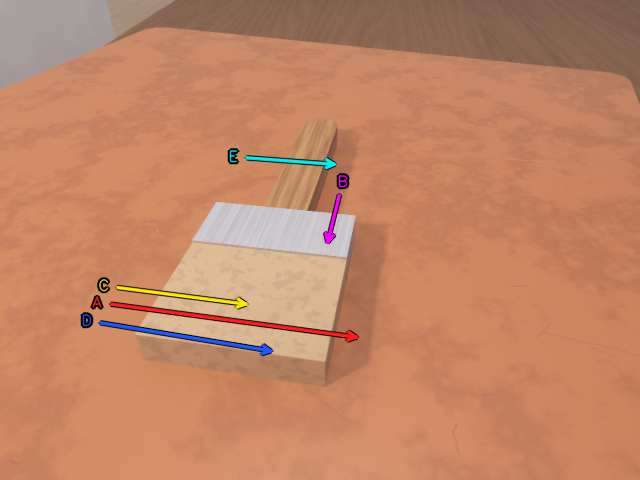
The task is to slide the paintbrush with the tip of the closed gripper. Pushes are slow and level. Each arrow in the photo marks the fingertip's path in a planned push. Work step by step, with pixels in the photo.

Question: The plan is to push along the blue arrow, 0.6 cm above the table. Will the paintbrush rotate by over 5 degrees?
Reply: Center of mass: [280, 234]
Path: [100, 322] to [270, 350]
Looking along the push, its line passes 5.7 cm right of the center of mass.
Pushing on the right turns it counterclockwise.
Answer: Yes
